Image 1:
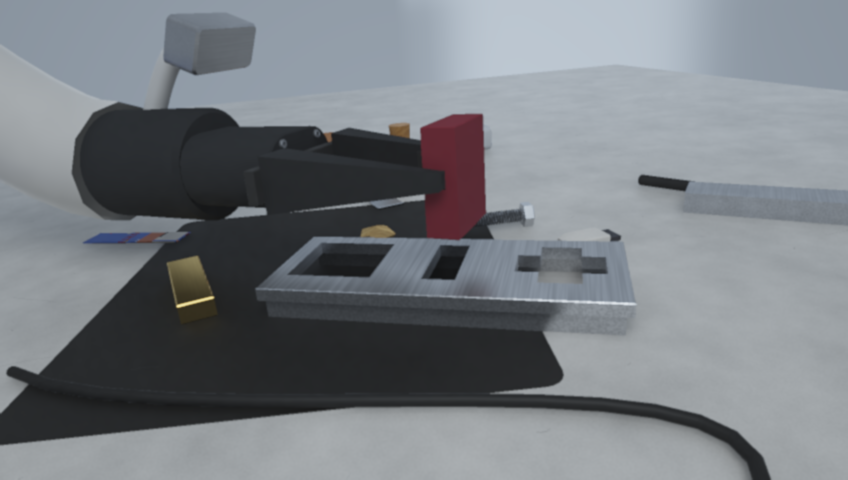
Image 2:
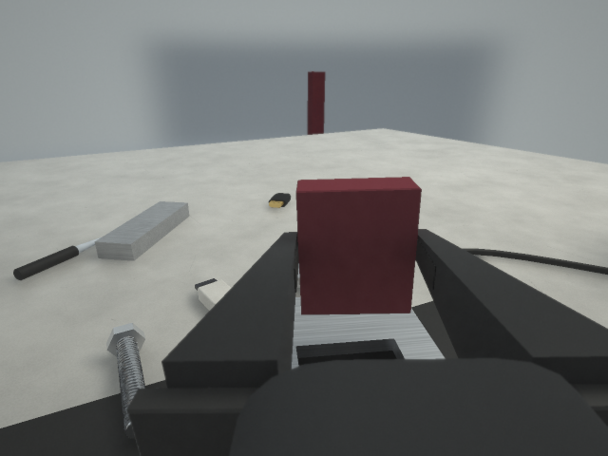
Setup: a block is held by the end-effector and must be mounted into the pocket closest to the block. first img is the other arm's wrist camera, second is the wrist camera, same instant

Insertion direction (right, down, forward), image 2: [0.00, 0.93, 0.38]
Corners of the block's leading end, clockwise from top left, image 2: [303, 294], [400, 292], [409, 313], [302, 315]
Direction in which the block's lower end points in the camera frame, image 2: [0.03, 0.92, 0.38]
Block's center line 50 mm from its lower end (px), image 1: [453, 130]
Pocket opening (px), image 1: [446, 261]
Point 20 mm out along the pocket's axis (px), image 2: [352, 318]
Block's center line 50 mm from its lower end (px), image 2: [355, 197]
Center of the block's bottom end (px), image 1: [458, 225]
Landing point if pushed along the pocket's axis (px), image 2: [351, 343]
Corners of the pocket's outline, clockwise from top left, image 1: [439, 245], [470, 245], [455, 280], [420, 279]
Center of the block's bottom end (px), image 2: [353, 303]
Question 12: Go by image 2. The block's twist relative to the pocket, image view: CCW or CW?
CW
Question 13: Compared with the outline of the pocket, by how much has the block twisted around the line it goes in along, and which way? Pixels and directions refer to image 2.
Clockwise, 8°.
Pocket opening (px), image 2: [350, 355]
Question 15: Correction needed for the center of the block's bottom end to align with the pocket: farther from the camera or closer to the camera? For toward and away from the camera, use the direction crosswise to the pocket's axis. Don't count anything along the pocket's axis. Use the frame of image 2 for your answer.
Closer
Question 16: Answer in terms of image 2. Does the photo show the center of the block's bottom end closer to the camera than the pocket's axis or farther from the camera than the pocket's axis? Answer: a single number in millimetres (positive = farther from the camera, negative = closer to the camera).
8.5
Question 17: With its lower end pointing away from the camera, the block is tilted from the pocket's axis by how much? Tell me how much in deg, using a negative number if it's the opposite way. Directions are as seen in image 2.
0
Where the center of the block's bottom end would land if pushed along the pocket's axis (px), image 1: [460, 263]
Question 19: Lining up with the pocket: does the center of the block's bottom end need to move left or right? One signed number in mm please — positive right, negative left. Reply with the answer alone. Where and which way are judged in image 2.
-0.2
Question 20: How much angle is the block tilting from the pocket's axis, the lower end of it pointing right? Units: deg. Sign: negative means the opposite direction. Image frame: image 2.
2
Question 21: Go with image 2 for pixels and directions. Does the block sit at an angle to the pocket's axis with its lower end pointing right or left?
Right
